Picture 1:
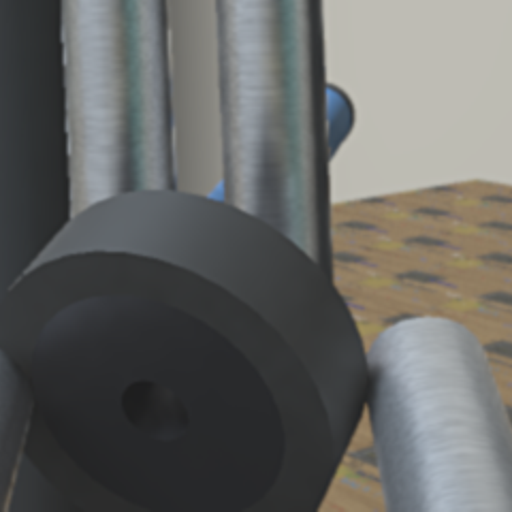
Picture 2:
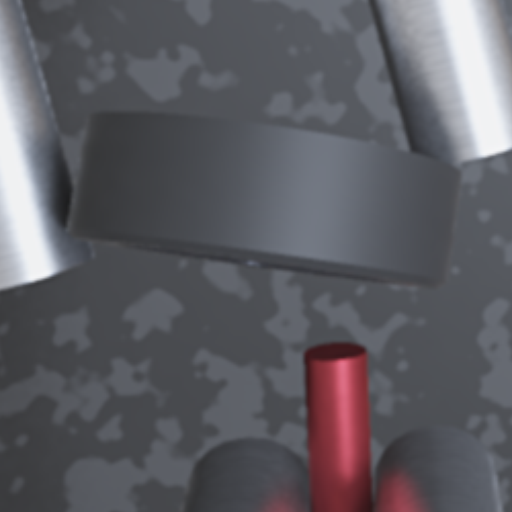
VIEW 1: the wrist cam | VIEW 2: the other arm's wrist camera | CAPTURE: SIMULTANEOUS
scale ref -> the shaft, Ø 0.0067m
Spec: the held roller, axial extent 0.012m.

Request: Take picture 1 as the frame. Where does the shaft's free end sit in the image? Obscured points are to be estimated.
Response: (166, 321)
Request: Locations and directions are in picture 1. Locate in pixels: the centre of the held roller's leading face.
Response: (202, 338)
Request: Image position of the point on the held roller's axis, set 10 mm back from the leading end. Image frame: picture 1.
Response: (163, 397)
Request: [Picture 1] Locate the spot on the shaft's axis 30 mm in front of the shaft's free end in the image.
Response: (79, 437)
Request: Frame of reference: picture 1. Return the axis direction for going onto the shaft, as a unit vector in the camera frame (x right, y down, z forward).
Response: [0.17, -0.16, 0.97]
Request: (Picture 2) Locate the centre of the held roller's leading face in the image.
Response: (259, 264)
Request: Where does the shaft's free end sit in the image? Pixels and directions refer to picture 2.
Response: (335, 351)
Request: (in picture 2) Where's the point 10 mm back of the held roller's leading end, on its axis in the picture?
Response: (274, 167)
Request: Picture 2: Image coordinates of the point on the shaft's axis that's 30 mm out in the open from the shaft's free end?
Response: (322, 66)
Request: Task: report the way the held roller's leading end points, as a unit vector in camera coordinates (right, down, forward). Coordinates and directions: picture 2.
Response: [-0.13, 0.98, -0.15]
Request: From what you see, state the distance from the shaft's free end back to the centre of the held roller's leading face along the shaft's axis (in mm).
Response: 10 mm
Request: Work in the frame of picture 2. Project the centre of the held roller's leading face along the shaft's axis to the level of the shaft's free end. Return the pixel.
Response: (264, 361)
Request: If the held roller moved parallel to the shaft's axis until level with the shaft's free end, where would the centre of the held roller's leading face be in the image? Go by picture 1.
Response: (224, 304)
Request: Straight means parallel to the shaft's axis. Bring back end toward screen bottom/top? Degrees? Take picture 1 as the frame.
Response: Toward screen top, 16.0°
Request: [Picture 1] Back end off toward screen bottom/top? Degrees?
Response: Toward screen bottom, 16.0°
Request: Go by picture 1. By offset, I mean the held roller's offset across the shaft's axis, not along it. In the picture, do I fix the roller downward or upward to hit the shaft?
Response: Fix it downward in the picture.
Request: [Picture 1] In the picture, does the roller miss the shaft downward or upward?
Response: It misses upward in the picture.
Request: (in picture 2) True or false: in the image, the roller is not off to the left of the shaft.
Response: False
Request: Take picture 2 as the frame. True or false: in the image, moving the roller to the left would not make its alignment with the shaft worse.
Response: False
